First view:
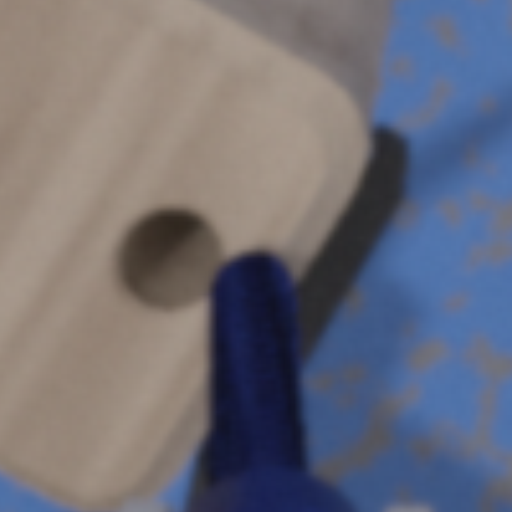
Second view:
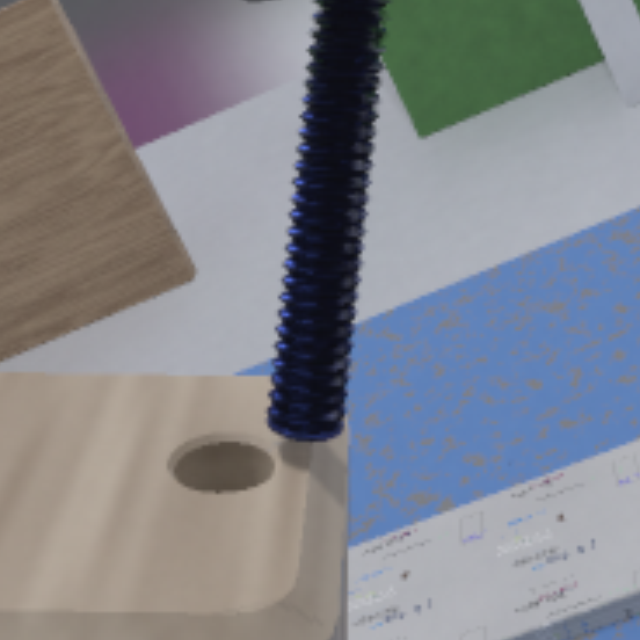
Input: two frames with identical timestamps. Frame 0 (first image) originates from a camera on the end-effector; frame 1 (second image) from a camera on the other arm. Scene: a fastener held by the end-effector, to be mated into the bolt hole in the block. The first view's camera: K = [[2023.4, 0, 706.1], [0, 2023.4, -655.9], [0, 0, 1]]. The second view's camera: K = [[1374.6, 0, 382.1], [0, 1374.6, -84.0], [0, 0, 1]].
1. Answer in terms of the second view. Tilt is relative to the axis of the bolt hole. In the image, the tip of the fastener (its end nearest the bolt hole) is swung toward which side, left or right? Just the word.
left

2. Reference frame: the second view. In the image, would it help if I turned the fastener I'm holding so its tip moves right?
Yes

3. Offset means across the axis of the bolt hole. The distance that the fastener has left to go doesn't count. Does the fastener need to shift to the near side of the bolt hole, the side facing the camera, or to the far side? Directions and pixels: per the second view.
near

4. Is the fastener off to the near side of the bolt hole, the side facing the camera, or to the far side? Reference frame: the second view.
far

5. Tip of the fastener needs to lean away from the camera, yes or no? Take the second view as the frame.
Yes

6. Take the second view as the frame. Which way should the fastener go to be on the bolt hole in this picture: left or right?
left

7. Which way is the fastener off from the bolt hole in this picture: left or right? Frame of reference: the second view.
right

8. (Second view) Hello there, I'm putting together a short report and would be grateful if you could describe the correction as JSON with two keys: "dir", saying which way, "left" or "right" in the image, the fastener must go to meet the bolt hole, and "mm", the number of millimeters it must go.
{"dir": "left", "mm": 4.9}
